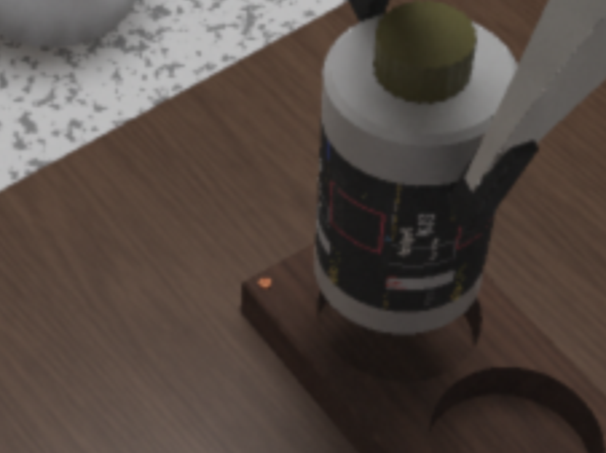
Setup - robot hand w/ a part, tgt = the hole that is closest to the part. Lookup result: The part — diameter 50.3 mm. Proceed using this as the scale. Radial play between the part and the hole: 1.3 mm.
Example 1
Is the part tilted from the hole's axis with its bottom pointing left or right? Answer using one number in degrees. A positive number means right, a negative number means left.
2
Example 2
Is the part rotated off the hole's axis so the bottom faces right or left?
right
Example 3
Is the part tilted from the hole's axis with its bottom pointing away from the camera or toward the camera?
toward
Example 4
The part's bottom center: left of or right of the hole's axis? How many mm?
left, 3.0 mm
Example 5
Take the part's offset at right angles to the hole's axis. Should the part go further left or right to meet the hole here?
right
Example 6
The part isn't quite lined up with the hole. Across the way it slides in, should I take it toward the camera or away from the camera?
away
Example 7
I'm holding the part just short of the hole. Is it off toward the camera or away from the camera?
It's off toward the camera.
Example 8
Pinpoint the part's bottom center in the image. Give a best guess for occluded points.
[397, 270]
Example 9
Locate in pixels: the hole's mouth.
[399, 312]
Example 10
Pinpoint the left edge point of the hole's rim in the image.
[318, 296]
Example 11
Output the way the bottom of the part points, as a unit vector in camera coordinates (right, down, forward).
[0.01, 0.61, 0.79]
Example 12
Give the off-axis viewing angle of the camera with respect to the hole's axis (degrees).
36 degrees
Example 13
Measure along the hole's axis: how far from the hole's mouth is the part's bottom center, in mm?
27.7 mm
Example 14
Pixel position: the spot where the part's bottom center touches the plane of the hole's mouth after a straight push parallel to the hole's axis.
[387, 322]
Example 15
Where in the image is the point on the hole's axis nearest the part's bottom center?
[410, 259]
